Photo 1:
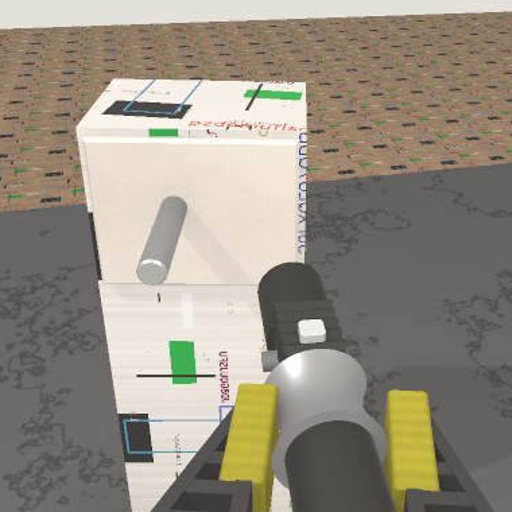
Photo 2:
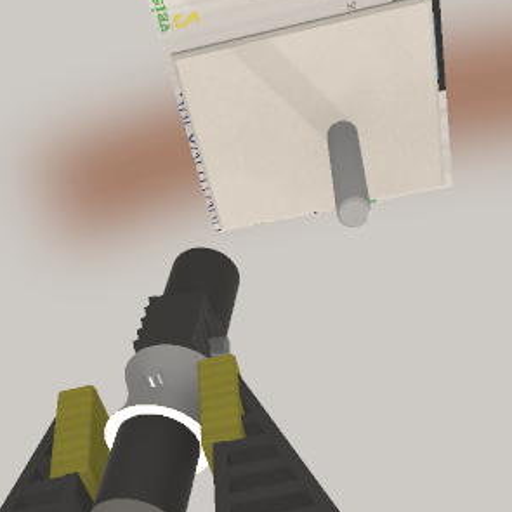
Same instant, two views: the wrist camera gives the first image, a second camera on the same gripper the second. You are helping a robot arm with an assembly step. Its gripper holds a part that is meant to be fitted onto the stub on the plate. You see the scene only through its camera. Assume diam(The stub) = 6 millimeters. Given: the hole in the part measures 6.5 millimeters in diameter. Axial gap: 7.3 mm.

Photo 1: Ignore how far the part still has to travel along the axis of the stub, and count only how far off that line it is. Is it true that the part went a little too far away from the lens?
No
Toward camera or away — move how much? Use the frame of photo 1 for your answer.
7 mm away from the camera.
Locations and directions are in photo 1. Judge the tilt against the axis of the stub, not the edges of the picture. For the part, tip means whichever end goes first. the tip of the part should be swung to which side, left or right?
right
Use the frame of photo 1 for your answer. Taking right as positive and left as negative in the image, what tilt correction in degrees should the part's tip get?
9°
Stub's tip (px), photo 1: (151, 273)
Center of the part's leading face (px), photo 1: (290, 288)
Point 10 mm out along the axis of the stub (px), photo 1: (141, 304)
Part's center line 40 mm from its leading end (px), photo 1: (330, 455)
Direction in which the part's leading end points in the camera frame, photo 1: [-0.19, -0.47, 0.87]
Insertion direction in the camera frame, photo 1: [-0.04, -0.46, 0.89]
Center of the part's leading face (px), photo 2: (205, 275)
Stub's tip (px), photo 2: (354, 213)
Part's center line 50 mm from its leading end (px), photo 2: (143, 496)
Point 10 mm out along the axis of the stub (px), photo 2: (359, 246)
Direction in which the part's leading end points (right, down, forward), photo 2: [0.15, -0.74, 0.65]
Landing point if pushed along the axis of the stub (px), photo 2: (207, 250)
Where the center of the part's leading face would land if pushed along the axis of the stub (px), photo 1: (290, 267)
